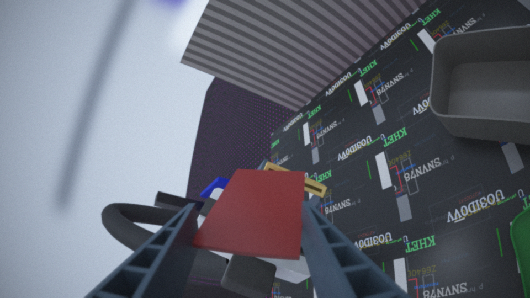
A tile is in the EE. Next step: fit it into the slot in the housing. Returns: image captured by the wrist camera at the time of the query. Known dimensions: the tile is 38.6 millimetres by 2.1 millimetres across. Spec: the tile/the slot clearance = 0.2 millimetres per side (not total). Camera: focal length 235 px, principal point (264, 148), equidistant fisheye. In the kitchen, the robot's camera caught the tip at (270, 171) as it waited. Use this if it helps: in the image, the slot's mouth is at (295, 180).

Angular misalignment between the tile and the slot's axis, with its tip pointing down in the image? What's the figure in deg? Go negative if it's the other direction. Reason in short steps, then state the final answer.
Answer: Tip at (270, 171)
50 mm back along its center line: (250, 229)
If it were straight, that would be at (269, 182)
The difference has a component of 49.2 px down in the image
At about 2.66 px/mm, that's 49.2 / 2.66 = 18.5 mm
Its back end leans asin(18.5 / 50) = 22° that way, so its tip points up in the image
So: -22
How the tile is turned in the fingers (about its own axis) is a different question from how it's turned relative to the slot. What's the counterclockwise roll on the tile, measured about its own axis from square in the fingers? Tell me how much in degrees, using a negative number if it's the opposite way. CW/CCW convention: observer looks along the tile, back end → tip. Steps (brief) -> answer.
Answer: Across its tip, its midline runs from (237, 170) to (305, 172)
Square in the fingers, that would run from (237, 169) to (305, 173)
So it's rolled about 2° counterclockwise
So: 2
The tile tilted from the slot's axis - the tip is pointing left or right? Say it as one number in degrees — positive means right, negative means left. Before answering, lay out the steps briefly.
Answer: Tip at (270, 171)
50 mm back along its center line: (250, 229)
If it were straight, that would be at (269, 182)
The difference has a component of 20.5 px left
At about 2.76 px/mm, that's 20.5 / 2.76 = 7.4 mm
Its back end leans asin(7.4 / 50) = 9° that way, so its tip points right
So: 9
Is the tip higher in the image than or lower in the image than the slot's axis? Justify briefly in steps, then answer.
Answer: Tip at (270, 171), slot at (295, 180)
Gap along the axis ≈ 23.1 mm
Pushed straight in, it lands at (270, 168)
Its miss has a component of 11.8 px up in the image
Scale that way ≈ 1.51 px/mm
Offset = 11.8 / 1.51 = 7.8 mm
So: Higher
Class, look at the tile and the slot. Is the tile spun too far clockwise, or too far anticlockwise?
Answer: anticlockwise
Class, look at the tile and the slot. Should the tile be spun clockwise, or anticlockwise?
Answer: clockwise
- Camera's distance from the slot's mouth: 15.6 cm
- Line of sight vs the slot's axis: 9°
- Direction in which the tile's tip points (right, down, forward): [0.17, -0.35, 0.92]
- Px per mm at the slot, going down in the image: 1.5
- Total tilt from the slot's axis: 23°
